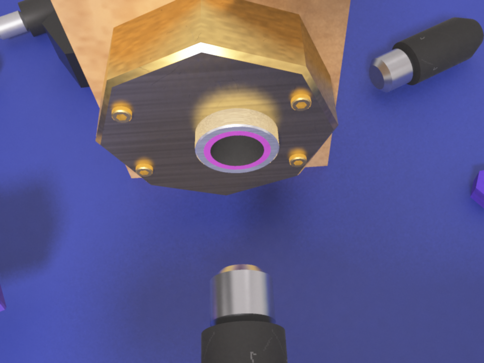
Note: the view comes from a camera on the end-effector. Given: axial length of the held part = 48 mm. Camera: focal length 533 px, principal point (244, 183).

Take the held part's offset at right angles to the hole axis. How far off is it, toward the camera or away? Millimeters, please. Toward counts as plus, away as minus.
+4.8 mm
